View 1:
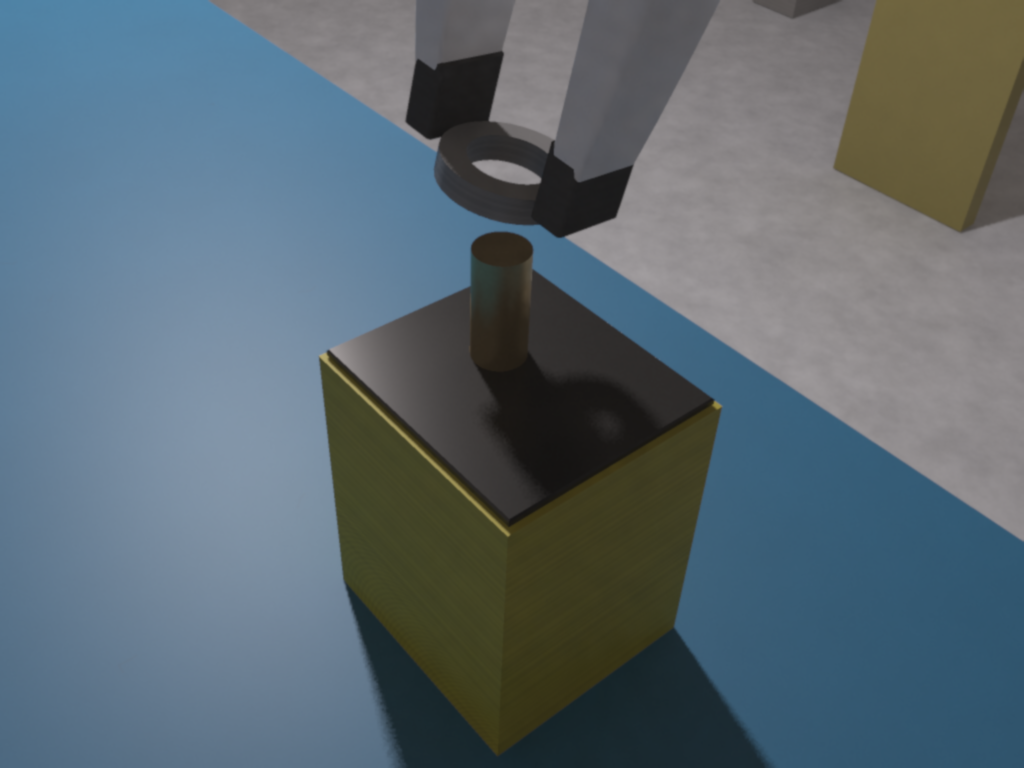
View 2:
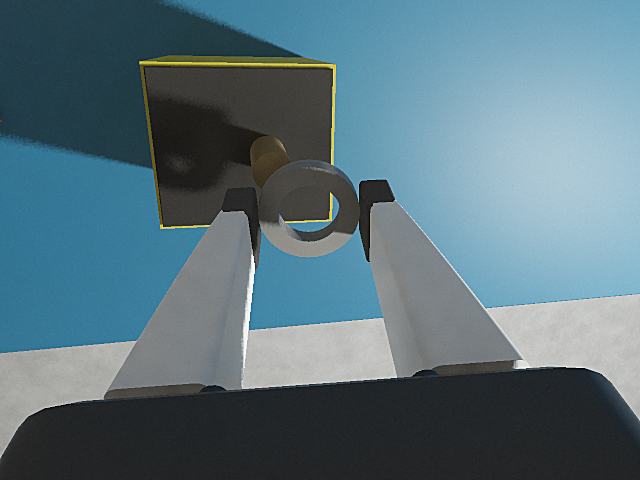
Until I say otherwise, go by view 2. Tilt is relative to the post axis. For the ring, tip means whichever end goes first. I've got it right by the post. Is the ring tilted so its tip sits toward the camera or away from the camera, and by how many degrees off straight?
Tip toward the camera, 5.8°
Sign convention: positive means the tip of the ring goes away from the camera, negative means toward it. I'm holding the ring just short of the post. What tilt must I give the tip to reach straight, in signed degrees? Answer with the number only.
5.8
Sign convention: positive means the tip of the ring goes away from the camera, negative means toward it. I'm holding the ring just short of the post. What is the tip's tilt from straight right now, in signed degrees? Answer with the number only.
-5.8
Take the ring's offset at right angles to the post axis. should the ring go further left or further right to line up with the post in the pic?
further left
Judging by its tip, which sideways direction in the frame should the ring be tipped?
Left
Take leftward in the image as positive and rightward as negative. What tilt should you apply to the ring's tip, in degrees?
9.0°
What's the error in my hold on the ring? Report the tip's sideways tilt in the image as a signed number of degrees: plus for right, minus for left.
9.0°
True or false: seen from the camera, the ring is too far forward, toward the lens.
False
